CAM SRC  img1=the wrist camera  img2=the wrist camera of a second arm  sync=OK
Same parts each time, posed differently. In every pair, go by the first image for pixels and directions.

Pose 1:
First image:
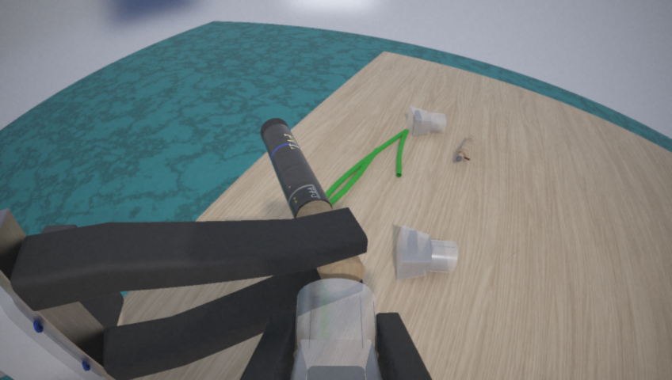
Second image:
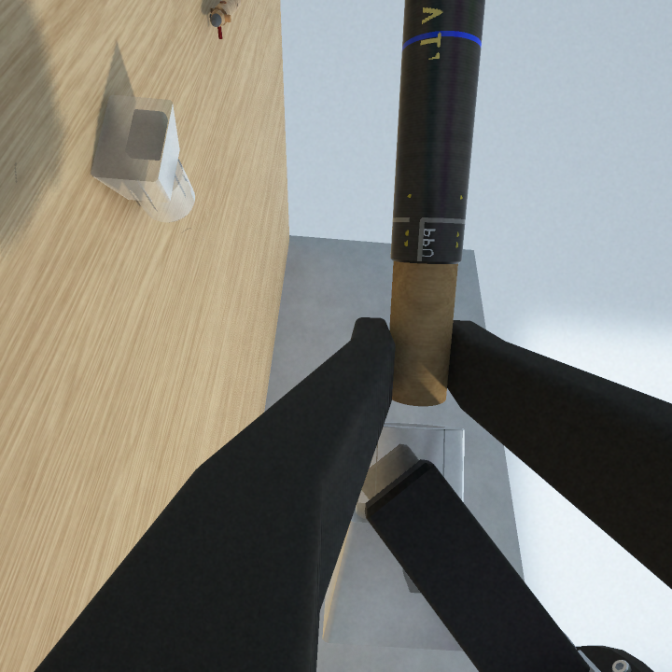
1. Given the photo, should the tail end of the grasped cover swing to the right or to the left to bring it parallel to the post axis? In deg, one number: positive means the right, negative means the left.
20.6

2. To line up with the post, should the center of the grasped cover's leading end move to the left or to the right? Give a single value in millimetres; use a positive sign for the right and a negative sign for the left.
6.5

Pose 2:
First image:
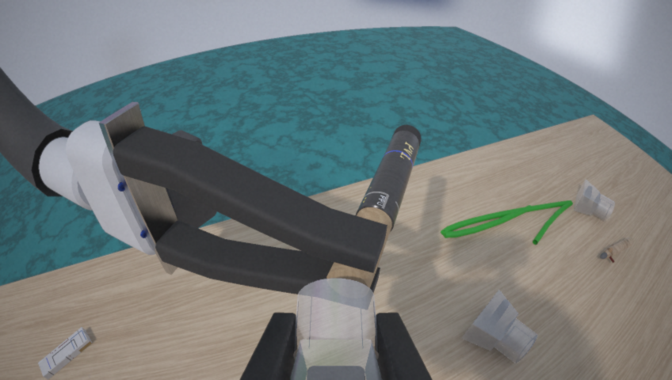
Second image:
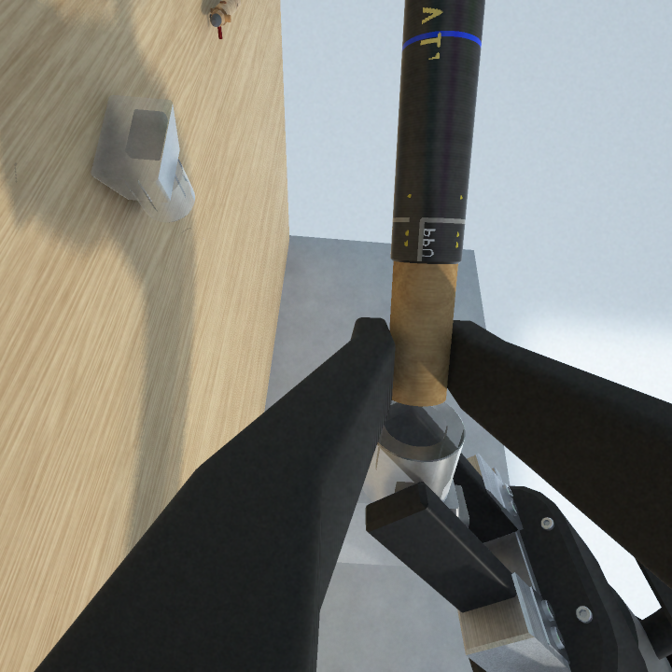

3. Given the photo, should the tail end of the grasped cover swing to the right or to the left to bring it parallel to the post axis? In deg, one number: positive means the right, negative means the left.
-20.5

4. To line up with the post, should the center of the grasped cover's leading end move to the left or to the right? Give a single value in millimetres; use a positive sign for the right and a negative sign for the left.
1.8

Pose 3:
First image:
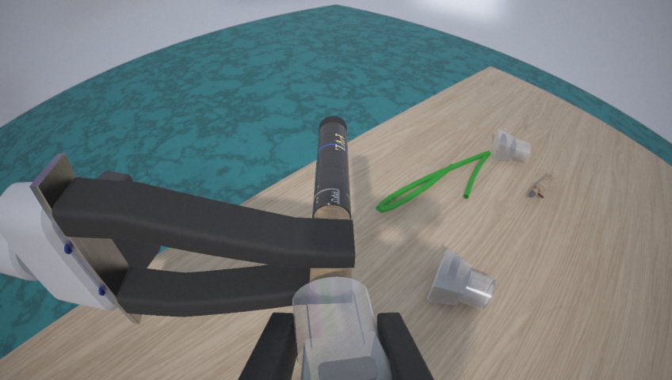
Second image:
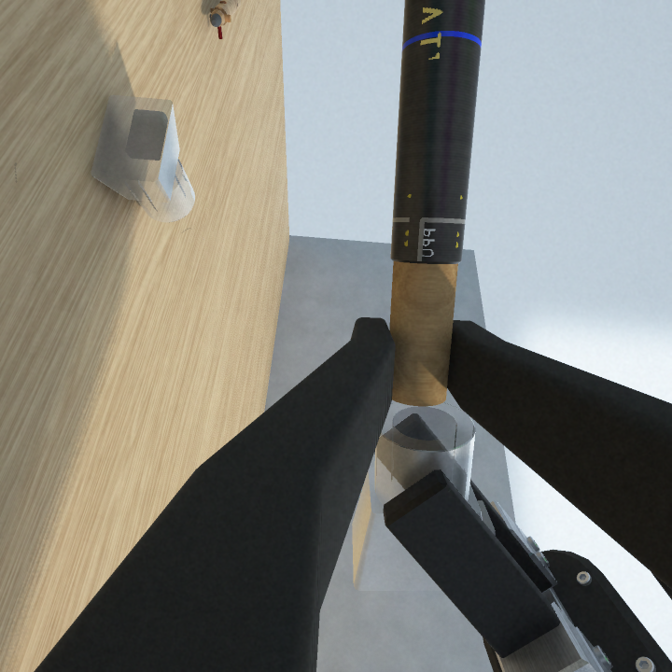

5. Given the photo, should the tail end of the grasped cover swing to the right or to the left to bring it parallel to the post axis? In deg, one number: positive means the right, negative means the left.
-7.8

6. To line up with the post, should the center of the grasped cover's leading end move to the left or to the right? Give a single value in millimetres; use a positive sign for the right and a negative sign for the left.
0.1

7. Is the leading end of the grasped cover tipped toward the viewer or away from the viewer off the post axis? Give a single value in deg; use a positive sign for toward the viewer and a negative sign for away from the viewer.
-2.9
